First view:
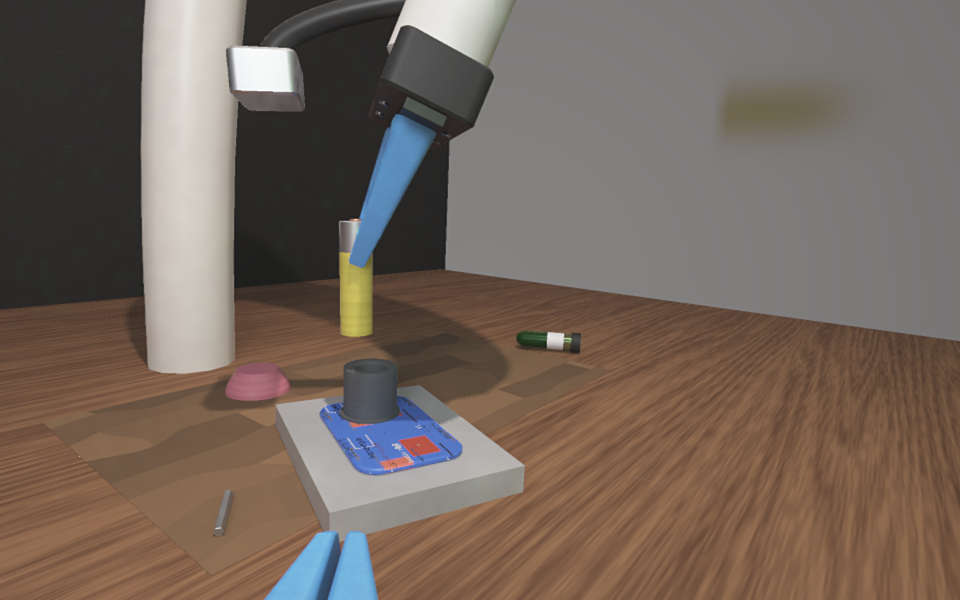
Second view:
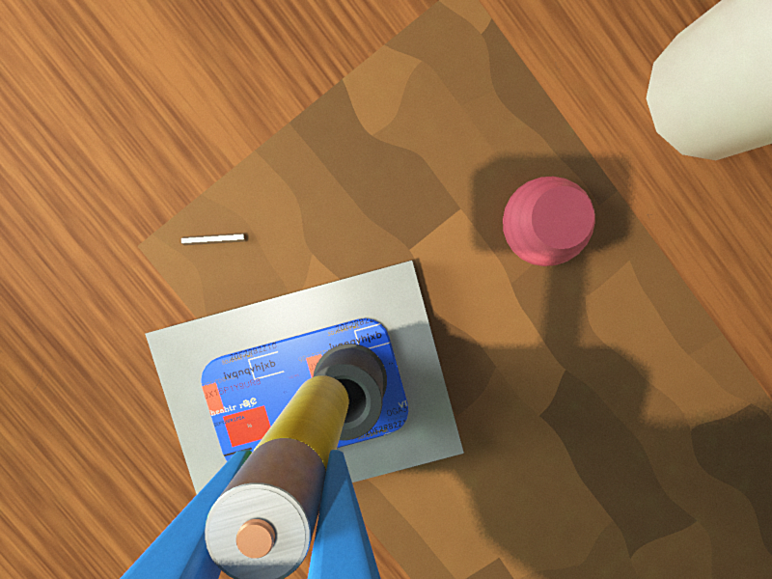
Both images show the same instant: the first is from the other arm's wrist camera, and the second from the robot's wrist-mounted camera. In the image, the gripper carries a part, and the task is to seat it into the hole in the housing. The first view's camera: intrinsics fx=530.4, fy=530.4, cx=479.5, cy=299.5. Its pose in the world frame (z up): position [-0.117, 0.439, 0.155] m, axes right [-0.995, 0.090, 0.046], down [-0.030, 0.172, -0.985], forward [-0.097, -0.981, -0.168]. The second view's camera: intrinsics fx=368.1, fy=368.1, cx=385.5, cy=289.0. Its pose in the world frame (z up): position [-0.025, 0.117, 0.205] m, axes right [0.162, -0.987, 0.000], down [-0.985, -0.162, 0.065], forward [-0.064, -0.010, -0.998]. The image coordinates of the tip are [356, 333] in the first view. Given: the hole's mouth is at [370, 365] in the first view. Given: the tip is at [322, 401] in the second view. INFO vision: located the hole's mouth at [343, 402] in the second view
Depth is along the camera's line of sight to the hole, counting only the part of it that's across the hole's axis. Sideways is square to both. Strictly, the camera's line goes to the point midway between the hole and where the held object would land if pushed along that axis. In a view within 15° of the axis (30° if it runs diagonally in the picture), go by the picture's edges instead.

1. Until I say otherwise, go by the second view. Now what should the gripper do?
Move the part 7 mm to the right and 6 mm further from the camera. Then slide it straight in.
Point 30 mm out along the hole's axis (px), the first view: [371, 317]
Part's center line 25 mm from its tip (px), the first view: [356, 291]
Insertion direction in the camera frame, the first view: [-0.05, 0.98, 0.17]
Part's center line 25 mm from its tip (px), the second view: [307, 432]
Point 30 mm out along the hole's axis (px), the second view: [332, 436]
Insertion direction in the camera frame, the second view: [0.00, -0.06, 1.00]
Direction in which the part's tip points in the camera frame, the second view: [0.00, -0.05, 1.00]
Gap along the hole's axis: 21 mm
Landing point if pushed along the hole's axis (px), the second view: [331, 381]
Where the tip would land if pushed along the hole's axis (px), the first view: [356, 368]
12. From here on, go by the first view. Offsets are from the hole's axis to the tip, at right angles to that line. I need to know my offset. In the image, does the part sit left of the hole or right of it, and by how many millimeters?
Left of it, 8 mm
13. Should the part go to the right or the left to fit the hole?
It should go to the right.
